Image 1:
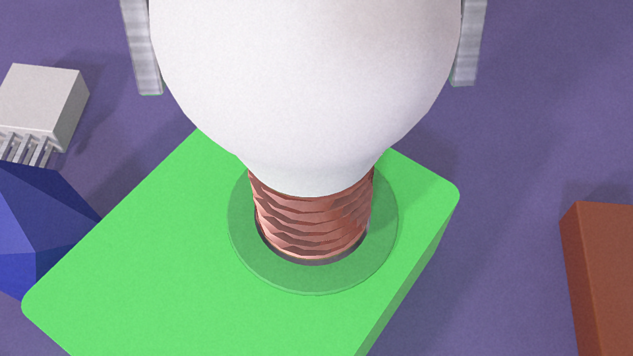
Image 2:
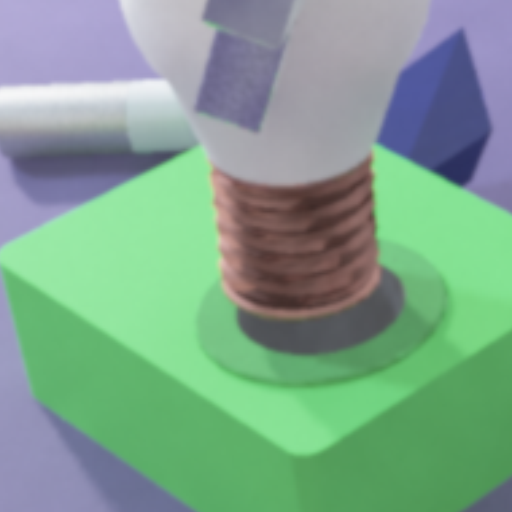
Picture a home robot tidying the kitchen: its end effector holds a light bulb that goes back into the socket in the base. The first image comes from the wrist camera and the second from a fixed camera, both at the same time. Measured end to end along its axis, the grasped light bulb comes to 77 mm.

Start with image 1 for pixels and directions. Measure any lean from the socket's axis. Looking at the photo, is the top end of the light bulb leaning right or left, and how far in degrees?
Left, 2.7°
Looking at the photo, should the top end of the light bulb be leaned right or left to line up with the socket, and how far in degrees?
Right, 2.7°
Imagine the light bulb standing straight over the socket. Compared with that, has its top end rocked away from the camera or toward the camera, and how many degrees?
Away from the camera, 3.0 degrees.
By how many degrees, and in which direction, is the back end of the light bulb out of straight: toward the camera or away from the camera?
3.0°, away from the camera
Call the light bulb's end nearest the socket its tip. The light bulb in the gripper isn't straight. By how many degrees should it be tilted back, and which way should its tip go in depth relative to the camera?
3.0°, tip away from the camera
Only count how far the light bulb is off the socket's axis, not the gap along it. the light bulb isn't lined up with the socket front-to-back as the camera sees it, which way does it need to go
back, away from the camera
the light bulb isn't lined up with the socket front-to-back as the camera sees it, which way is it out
forward, toward the camera
